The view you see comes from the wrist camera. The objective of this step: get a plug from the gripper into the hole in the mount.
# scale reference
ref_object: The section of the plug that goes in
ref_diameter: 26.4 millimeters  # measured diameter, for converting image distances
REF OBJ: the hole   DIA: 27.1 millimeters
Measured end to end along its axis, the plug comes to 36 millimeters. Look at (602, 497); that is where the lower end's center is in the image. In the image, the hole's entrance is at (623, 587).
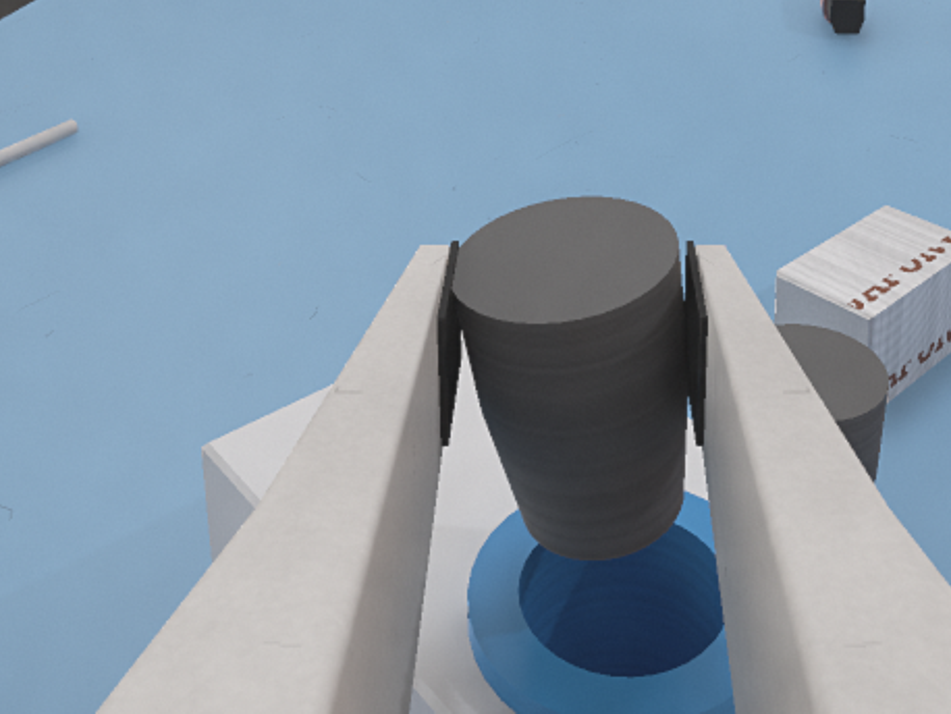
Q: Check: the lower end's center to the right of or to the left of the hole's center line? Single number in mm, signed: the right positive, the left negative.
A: -3
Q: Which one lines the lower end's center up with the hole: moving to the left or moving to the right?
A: right
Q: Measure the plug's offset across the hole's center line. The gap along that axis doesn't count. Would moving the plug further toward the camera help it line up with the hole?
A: Yes
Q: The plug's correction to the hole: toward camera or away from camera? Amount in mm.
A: Toward camera, 4 mm.
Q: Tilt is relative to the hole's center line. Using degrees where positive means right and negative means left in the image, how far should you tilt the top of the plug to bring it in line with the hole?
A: 8°
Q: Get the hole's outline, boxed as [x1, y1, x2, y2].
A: [518, 511, 729, 676]
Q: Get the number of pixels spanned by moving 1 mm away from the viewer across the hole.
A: 6.1
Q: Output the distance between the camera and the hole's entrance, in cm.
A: 17.7 cm
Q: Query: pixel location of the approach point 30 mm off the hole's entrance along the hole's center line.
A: (626, 384)
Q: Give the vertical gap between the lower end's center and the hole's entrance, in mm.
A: 11 mm
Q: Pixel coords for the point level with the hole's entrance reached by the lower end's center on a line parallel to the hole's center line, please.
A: (602, 565)
